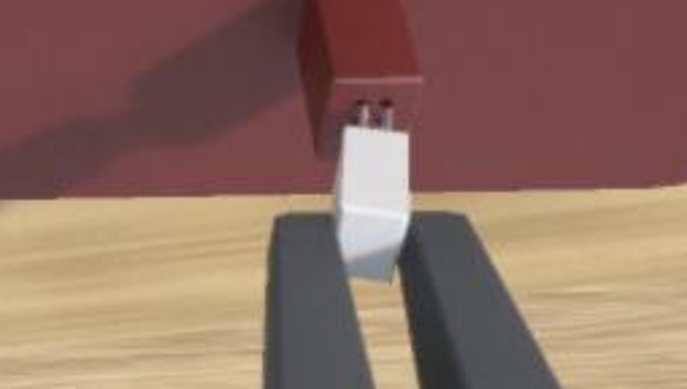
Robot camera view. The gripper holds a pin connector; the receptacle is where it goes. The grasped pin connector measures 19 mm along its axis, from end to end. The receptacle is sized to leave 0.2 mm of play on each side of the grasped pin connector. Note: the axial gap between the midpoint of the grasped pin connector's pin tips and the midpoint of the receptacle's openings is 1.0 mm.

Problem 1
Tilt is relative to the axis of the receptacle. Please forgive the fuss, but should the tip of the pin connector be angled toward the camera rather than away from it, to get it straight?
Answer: Yes
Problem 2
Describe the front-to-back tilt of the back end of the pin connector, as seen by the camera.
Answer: Leaning toward the camera
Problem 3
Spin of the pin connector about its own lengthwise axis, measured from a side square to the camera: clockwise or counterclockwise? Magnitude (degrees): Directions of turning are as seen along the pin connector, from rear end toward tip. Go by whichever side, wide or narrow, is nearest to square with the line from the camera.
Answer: 8.1° clockwise
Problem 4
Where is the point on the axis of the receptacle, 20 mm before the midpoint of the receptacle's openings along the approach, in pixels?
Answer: (402, 273)
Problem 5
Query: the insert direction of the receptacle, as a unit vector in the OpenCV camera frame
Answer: [0.00, -0.77, 0.64]
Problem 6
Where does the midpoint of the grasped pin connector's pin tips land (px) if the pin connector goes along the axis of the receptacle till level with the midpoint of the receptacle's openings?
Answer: (369, 123)
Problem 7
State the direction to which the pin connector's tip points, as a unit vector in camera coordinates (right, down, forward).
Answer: [0.21, -0.64, 0.74]
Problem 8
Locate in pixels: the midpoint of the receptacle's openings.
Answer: (368, 122)
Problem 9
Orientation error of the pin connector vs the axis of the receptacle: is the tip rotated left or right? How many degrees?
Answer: 8.1° right
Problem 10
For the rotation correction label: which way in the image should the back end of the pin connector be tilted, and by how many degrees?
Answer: Right, 8.1°
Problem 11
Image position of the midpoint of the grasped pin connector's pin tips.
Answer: (370, 130)
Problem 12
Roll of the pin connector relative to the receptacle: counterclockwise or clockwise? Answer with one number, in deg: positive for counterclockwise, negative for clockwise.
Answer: -0.9
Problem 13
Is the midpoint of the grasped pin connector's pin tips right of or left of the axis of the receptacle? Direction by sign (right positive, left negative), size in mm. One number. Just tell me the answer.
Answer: 0.0
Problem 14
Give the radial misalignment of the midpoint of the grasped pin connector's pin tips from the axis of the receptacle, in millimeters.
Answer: 0.2
